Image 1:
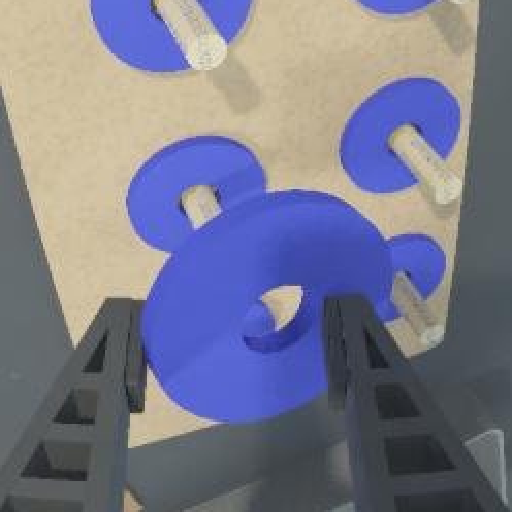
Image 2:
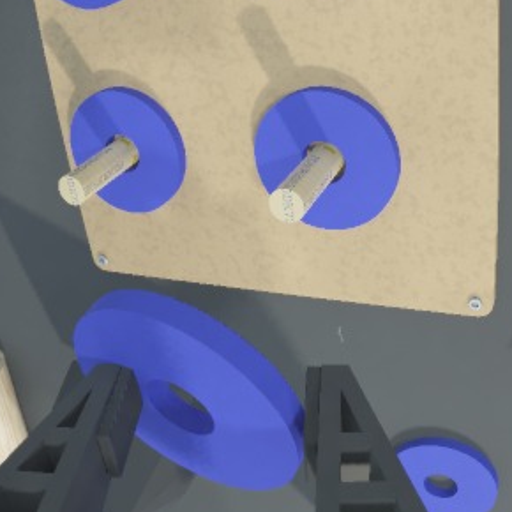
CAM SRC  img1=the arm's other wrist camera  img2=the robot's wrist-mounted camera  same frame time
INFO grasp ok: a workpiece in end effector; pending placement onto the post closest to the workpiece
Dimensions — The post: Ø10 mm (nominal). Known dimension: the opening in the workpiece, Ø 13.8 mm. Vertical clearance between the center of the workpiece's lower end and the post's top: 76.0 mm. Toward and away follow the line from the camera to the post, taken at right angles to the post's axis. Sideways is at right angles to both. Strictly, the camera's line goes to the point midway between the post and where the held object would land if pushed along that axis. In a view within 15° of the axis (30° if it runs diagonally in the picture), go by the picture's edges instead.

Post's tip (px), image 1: (207, 52)
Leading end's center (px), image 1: (265, 304)
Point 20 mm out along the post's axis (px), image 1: (234, 95)
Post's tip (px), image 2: (286, 206)
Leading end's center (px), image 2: (194, 387)
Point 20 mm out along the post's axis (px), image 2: (255, 243)
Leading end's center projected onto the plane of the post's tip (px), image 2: (336, 195)
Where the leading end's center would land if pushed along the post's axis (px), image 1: (151, 80)

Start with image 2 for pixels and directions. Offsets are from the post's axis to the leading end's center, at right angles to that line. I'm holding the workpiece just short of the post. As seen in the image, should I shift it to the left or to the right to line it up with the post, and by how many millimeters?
To the left, 8.4 mm

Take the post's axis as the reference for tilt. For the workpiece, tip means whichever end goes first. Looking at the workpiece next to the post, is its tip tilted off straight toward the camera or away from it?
Its tip is tilted off toward the camera.

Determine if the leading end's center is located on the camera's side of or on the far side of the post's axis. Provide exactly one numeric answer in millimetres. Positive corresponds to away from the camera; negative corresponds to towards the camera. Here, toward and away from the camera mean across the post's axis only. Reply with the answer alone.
-12.1

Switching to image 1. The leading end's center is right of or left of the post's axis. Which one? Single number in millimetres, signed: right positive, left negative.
-14.7

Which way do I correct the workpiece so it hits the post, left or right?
right
